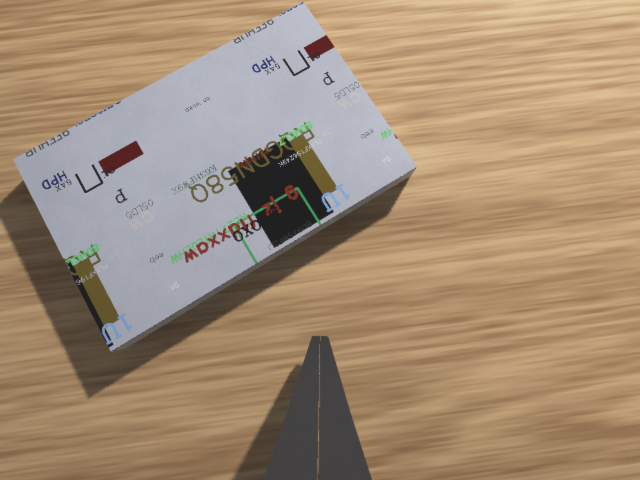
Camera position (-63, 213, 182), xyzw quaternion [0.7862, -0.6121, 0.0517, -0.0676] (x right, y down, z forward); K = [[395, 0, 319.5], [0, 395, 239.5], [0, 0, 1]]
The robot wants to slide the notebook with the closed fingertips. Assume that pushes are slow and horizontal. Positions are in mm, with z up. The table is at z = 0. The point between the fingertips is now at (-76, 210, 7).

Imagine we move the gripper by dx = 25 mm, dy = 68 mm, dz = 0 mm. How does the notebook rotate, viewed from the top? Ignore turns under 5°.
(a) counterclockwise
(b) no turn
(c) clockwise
c
